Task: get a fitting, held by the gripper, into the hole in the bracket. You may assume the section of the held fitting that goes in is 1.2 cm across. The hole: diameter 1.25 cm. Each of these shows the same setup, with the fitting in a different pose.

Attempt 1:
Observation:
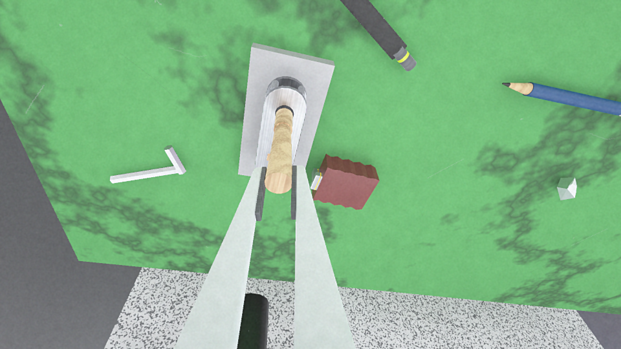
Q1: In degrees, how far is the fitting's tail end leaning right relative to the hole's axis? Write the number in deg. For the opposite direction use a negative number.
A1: 0
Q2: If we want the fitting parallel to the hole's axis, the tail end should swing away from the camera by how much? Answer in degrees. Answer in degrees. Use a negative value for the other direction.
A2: 0
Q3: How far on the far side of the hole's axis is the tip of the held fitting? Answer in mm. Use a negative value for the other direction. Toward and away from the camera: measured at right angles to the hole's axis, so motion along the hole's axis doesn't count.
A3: 0.0
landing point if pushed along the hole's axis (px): [284, 113]
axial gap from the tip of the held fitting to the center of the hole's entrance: 2.6 mm

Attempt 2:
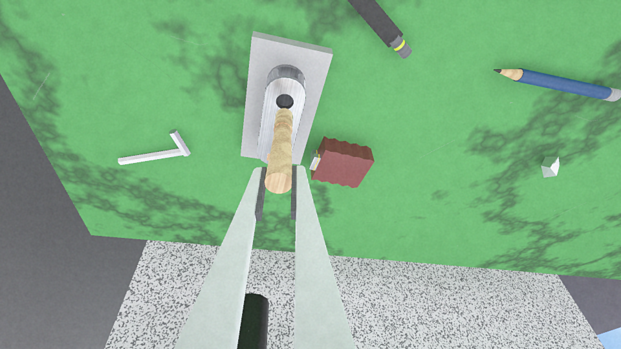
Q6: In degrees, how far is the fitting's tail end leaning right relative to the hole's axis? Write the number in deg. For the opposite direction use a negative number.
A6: -1
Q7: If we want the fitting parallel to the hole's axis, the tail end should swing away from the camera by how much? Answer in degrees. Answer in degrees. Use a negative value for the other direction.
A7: 6
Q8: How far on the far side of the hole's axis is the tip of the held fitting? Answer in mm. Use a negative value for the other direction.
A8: 0.0
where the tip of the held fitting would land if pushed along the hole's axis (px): [284, 101]
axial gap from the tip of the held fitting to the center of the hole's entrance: 17.5 mm

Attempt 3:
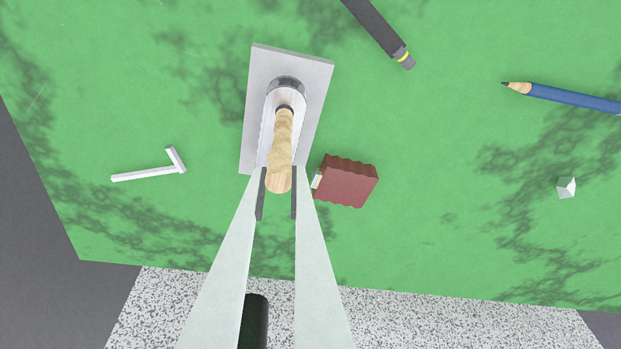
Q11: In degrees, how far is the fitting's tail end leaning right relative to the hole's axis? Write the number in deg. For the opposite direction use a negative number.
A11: 0
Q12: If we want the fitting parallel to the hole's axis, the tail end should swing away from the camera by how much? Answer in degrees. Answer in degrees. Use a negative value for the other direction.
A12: 0
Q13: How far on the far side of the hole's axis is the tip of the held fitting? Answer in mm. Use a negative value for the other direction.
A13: 0.0
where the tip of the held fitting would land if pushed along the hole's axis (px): [284, 112]
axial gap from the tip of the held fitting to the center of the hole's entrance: 4.1 mm
